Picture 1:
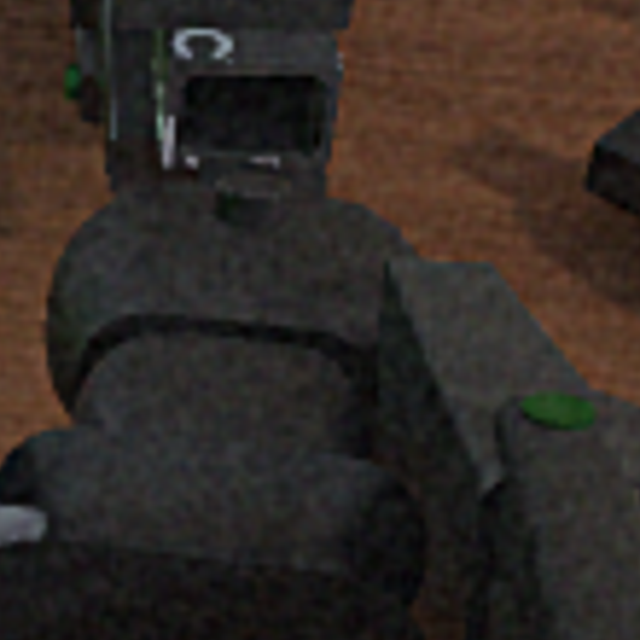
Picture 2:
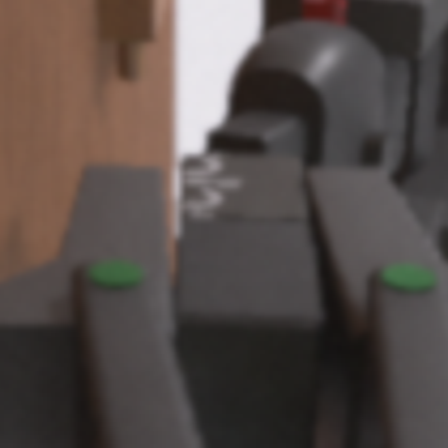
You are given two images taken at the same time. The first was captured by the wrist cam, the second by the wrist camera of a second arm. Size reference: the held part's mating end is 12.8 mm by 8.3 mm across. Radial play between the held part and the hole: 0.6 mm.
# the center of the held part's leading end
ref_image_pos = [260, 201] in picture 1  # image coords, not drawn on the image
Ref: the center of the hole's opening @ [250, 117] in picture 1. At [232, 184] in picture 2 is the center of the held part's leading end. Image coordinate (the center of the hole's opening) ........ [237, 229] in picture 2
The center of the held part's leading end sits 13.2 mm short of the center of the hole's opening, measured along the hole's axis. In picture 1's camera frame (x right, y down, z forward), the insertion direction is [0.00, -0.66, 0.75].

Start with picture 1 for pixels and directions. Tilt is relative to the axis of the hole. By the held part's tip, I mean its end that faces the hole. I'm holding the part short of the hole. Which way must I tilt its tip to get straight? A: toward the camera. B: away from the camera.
A

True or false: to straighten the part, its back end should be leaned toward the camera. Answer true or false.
false

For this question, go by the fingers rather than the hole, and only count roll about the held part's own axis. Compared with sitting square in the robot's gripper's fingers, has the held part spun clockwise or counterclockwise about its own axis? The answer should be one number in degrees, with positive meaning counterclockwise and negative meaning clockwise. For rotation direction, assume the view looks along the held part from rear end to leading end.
-2

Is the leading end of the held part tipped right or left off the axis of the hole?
Right

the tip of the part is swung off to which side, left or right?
right

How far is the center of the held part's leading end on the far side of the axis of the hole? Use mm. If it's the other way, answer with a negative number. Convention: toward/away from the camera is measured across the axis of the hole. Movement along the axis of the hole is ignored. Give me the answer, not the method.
0.4
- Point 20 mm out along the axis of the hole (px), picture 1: [267, 242]
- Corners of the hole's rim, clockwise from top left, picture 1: [185, 78], [323, 80], [313, 154], [178, 152]
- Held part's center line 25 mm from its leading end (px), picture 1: [244, 294]
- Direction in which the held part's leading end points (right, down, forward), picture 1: [0.17, -0.37, 0.92]
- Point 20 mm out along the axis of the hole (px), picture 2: [235, 163]
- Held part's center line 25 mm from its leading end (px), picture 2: [291, 150]
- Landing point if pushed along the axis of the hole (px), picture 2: [233, 229]
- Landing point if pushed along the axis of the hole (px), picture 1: [249, 120]

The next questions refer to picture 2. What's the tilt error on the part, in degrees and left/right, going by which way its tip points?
18° left

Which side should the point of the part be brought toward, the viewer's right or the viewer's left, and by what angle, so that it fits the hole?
The viewer's right, 18°
